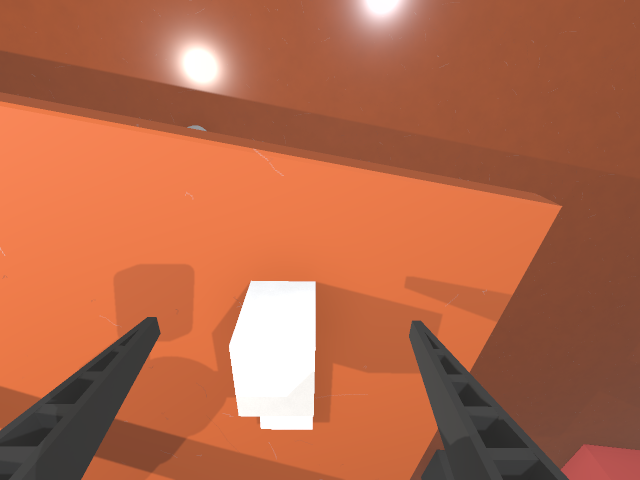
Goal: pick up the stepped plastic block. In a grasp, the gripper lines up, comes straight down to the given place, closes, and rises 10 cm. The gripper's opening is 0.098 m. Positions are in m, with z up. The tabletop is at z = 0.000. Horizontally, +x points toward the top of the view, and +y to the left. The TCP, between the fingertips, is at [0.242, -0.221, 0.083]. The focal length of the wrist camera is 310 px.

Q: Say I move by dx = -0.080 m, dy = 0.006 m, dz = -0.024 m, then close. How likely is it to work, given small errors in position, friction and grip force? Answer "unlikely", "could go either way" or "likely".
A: could go either way
